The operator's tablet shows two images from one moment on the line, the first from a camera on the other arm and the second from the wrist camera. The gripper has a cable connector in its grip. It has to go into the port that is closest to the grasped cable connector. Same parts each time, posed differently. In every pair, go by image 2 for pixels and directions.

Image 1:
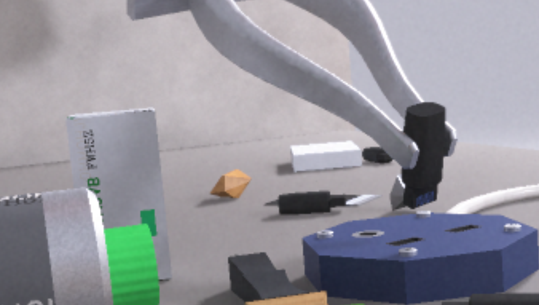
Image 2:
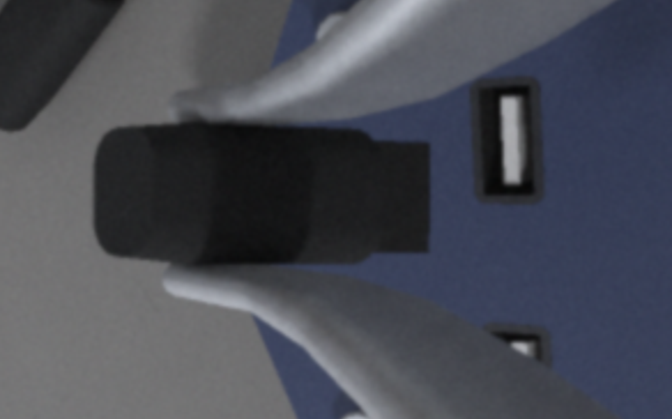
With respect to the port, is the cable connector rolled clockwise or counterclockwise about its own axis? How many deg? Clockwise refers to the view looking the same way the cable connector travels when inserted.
counterclockwise, 2.0°
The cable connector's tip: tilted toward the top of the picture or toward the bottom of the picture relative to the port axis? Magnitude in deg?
down, 10.4°
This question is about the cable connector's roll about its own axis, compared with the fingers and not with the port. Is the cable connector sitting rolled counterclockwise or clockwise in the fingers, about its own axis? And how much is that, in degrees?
counterclockwise, 2.0°
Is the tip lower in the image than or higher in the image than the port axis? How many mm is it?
lower, 3.6 mm

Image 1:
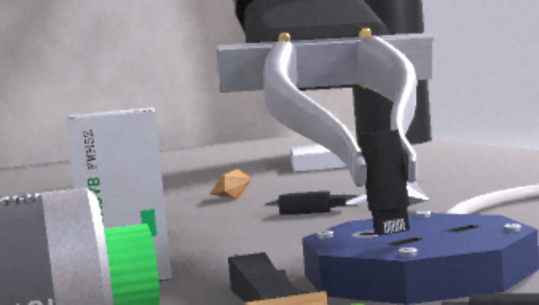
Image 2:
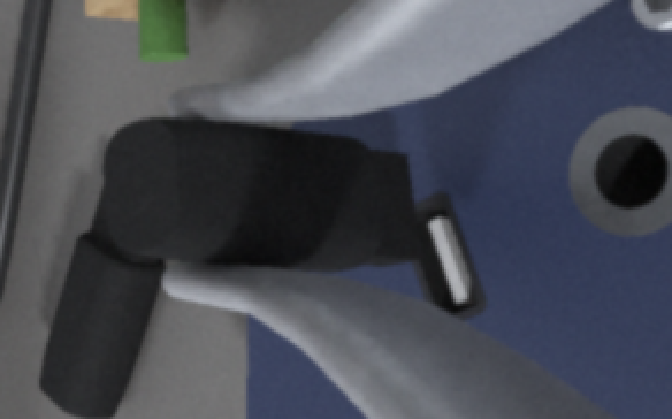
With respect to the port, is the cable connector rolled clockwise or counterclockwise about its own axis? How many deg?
clockwise, 12.2°
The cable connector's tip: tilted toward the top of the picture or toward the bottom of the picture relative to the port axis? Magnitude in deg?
down, 2.2°
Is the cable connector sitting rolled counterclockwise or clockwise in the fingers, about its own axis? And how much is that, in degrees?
counterclockwise, 12.9°
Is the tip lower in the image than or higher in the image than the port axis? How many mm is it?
higher, 4.5 mm
